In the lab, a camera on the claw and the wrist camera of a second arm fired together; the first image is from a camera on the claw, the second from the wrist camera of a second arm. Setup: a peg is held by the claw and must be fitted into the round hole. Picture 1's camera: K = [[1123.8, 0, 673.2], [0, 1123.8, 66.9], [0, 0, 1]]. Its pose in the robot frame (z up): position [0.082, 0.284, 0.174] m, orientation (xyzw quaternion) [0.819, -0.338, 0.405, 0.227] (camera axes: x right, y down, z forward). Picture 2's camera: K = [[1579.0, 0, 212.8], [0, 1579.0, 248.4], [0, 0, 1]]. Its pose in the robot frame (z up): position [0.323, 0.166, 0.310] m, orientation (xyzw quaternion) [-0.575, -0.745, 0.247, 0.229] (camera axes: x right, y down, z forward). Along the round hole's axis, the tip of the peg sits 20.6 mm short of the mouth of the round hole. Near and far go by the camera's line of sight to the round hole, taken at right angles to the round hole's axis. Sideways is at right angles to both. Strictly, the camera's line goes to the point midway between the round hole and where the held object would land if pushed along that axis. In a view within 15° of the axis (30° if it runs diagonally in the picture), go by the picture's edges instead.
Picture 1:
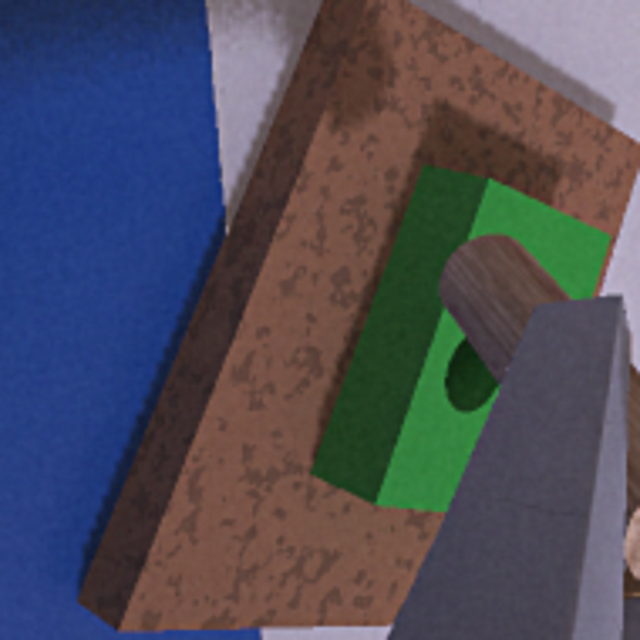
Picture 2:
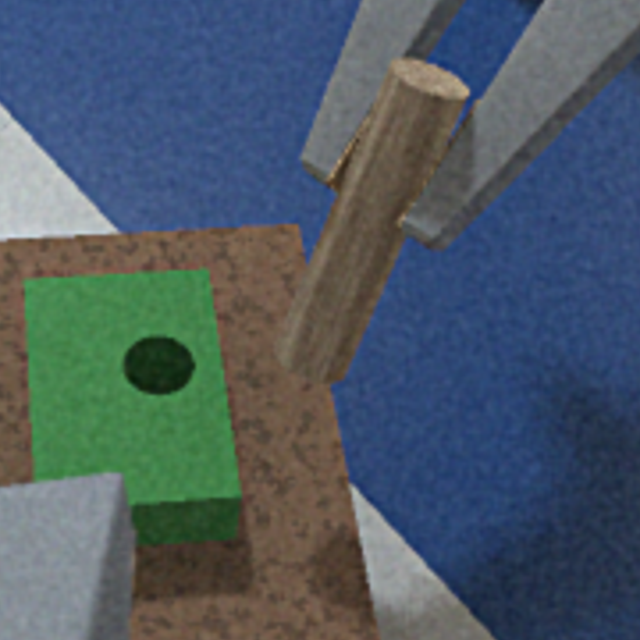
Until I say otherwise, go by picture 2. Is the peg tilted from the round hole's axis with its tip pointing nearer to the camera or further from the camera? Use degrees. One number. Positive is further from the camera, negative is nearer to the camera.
-23
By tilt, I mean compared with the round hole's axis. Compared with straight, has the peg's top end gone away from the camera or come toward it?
Away
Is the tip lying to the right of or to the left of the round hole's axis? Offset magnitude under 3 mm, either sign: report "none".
right
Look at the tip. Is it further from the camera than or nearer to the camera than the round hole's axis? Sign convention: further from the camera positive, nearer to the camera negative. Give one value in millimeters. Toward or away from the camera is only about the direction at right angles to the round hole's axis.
-9
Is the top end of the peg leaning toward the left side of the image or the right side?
Right side
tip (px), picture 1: (486, 278)
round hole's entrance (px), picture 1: (476, 370)
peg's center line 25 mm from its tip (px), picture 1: (547, 354)
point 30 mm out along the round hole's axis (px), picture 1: (601, 414)
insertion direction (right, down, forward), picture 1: [-0.82, -0.10, 0.57]
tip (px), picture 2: (310, 360)
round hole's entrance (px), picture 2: (158, 365)
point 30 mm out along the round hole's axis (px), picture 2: (163, 279)
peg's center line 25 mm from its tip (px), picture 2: (354, 257)
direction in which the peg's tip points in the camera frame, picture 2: [-0.31, 0.83, 0.45]
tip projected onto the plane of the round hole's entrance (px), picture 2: (300, 416)
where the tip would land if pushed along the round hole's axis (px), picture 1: (399, 253)
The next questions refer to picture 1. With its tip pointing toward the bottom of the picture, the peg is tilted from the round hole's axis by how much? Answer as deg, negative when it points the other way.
-19
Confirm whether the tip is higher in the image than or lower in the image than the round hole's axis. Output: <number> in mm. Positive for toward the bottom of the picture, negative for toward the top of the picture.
-15
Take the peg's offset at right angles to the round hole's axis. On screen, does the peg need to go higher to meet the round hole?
No
